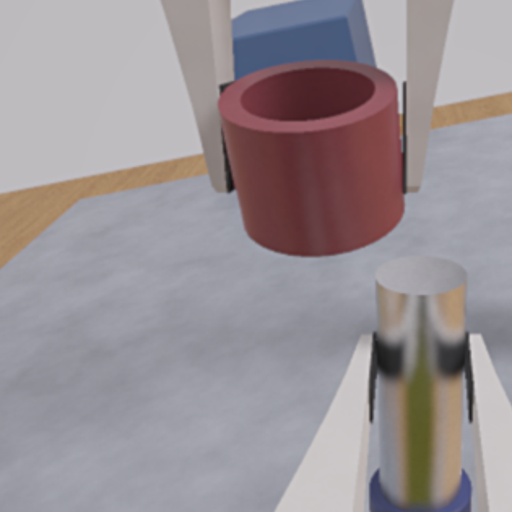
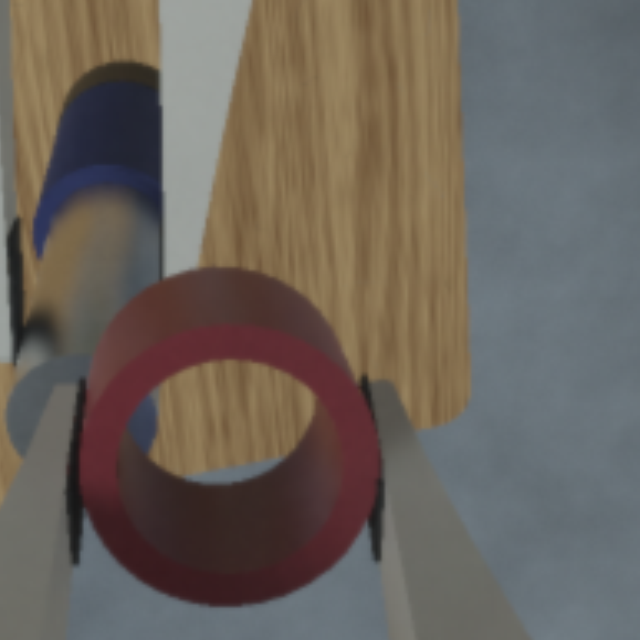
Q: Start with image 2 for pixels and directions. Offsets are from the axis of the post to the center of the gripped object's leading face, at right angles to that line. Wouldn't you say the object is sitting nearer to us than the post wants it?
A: Yes
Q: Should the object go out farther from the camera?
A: Yes
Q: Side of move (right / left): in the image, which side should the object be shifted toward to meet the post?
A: Left
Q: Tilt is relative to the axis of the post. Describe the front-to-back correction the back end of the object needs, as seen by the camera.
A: Leaning away from the camera
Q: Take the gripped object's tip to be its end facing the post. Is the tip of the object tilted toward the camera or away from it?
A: away
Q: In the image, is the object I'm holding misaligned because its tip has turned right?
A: No
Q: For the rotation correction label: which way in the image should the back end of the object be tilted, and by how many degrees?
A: Left, 1.5°
